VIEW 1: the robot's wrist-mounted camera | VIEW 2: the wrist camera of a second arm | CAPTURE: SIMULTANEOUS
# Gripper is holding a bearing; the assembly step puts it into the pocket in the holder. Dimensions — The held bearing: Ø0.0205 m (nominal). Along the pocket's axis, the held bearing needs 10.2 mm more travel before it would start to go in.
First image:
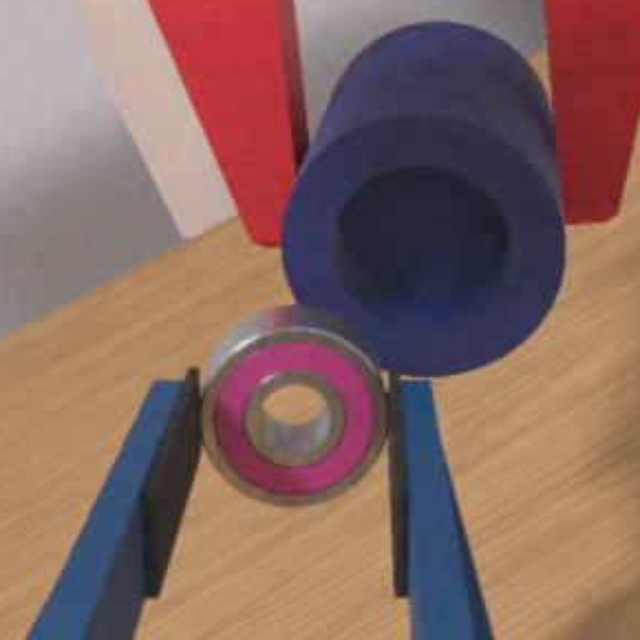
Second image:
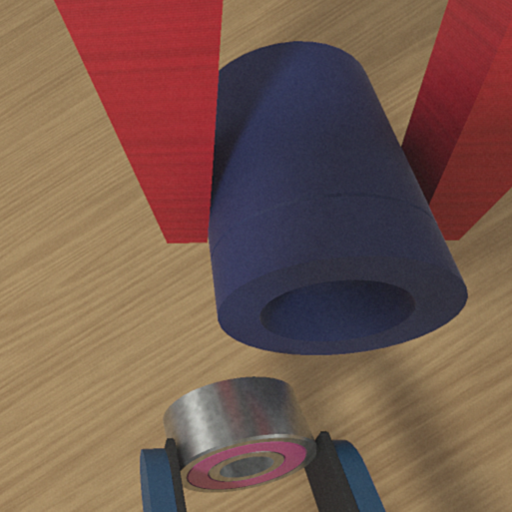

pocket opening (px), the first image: x=421, y=250
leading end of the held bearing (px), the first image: x=293, y=391
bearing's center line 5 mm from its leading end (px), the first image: x=294, y=408
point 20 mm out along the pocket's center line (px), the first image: x=410, y=330
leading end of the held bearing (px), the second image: x=228, y=409
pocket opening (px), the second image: x=334, y=313
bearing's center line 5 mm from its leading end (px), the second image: x=239, y=444
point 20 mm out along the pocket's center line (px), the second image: x=378, y=473
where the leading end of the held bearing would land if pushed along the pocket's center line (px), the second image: x=220, y=343
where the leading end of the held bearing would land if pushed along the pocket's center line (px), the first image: x=306, y=348

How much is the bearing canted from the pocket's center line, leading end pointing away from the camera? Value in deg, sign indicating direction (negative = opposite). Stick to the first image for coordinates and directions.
10.7

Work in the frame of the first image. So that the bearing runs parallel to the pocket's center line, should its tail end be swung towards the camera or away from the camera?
away

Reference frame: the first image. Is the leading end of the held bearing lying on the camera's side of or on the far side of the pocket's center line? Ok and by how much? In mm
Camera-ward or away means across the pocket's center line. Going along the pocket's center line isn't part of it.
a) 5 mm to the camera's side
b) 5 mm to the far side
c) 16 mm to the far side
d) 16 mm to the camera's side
c

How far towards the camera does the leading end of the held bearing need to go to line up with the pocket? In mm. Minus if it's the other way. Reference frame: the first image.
16

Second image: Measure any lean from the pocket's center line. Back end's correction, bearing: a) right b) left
b
